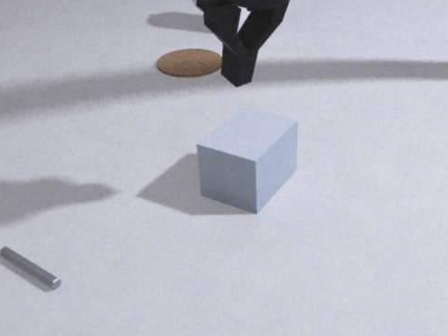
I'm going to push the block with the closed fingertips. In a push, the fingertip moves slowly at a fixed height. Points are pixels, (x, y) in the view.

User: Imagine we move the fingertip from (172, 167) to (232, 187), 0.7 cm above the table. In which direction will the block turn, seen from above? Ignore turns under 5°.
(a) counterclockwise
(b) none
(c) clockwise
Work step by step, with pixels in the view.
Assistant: In the view, it goes mostly right.
The center of mass is at (249, 157). Projected to the push's height, it's at (250, 176).
The push's line passes below the center of mass.
Pushing right, below the center of mass, turns it counterclockwise.
Answer: a
